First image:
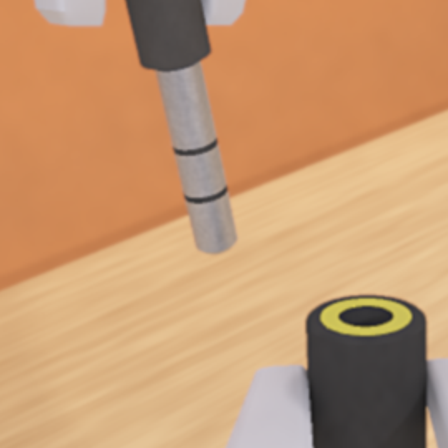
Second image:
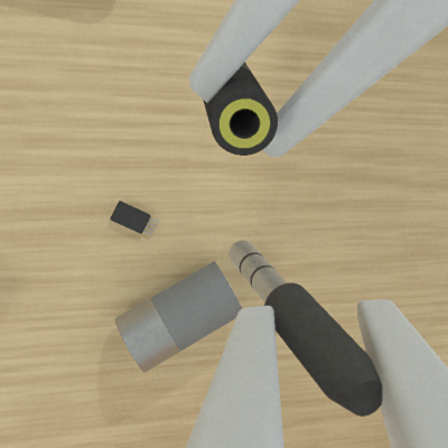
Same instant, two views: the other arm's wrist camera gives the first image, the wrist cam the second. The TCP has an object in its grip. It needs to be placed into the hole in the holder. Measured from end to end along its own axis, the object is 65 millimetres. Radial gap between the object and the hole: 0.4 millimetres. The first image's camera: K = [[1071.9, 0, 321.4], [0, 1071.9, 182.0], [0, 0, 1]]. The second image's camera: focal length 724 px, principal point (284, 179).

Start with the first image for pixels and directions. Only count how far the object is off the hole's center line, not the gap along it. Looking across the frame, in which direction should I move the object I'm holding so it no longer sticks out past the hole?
To the right.
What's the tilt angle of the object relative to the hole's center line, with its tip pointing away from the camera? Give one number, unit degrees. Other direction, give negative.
+10
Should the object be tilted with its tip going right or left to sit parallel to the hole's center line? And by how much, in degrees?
7° left
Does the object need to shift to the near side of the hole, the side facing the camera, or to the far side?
near
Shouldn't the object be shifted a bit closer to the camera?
Yes
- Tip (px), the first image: (217, 246)
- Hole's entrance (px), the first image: (365, 316)
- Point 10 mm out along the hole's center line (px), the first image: (364, 242)
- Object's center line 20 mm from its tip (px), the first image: (190, 123)
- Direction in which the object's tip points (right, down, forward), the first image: [0.15, 0.89, 0.44]
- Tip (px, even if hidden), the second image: (240, 251)
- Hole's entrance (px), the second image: (244, 123)
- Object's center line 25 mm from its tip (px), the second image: (277, 294)
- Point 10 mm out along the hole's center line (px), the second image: (250, 135)
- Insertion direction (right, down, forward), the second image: [-0.17, -0.33, 0.93]
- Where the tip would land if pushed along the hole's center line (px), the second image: (239, 247)
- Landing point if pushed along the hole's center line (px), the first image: (218, 258)
